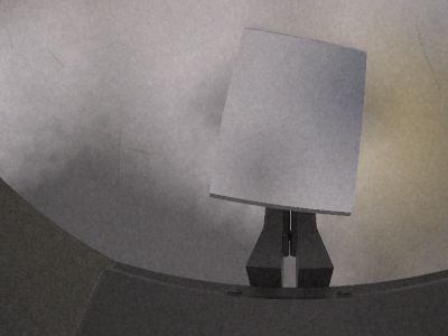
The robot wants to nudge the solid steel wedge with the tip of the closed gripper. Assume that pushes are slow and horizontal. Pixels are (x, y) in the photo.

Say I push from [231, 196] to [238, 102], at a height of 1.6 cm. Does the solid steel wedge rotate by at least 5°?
Yes.
